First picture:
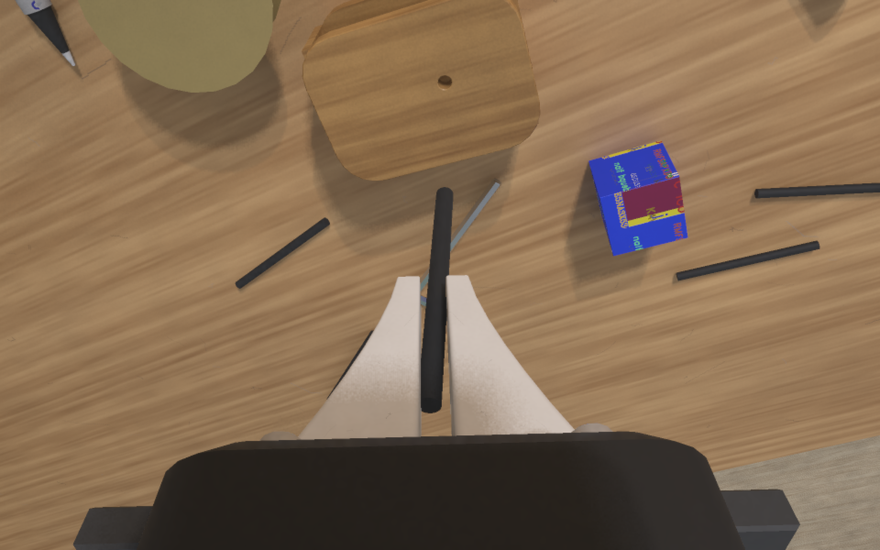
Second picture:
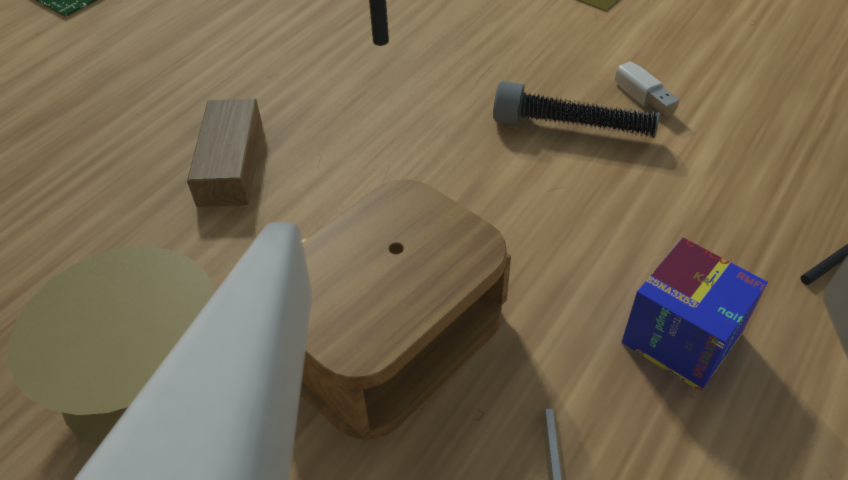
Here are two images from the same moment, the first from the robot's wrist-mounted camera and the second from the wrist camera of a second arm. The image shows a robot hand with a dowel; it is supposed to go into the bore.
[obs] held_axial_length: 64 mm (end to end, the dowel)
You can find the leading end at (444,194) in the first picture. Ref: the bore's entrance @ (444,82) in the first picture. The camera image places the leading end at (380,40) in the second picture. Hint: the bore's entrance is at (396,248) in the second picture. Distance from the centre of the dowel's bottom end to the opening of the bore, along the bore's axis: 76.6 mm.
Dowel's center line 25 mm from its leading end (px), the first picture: (439,259)
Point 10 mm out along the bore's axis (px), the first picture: (443,95)
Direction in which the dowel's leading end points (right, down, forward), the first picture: [0.05, -0.65, 0.76]
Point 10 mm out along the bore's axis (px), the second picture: (394,227)
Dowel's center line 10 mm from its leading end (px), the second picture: (378,6)
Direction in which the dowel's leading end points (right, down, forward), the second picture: [0.02, 0.64, 0.77]
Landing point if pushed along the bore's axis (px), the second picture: (396,238)
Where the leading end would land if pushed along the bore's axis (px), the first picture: (450,72)
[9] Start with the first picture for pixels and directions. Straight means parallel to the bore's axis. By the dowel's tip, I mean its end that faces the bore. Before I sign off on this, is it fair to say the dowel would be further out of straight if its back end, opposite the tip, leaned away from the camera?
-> Yes
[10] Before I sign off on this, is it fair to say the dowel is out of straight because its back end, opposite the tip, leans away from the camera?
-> Yes
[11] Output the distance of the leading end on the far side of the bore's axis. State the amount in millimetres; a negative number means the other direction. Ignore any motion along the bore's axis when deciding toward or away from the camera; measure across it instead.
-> -4
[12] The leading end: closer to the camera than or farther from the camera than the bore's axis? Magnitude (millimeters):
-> 4 mm closer
